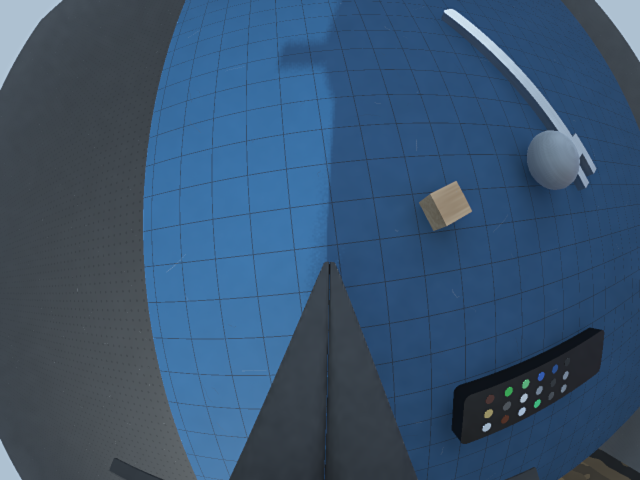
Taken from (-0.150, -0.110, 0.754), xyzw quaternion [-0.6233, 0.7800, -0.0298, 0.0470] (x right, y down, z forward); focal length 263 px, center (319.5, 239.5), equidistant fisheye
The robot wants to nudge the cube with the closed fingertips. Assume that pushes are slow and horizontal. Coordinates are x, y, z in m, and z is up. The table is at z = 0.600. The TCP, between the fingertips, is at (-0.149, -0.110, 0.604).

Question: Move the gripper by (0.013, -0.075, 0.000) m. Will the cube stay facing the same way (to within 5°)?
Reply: No
